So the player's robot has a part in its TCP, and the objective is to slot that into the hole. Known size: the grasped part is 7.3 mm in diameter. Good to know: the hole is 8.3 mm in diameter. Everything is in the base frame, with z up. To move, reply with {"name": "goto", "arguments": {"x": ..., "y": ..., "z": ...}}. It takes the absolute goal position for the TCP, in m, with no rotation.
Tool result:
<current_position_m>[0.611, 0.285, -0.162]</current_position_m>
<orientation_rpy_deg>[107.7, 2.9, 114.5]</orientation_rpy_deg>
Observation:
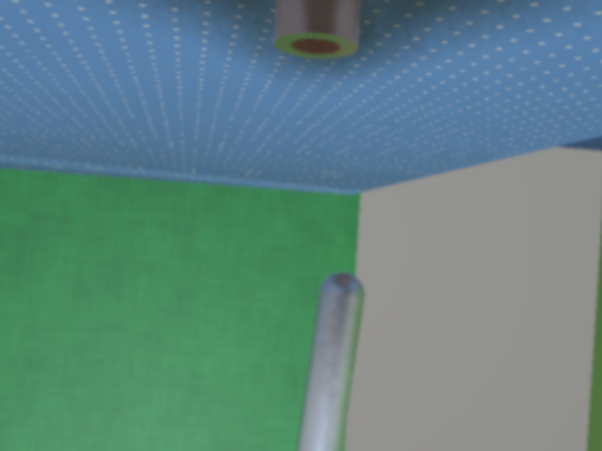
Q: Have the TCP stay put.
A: {"name": "goto", "arguments": {"x": 0.611, "y": 0.285, "z": -0.162}}

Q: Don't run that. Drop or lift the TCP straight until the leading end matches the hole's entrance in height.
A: {"name": "goto", "arguments": {"x": 0.611, "y": 0.285, "z": -0.198}}

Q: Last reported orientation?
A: [107.7, 2.9, 114.5]
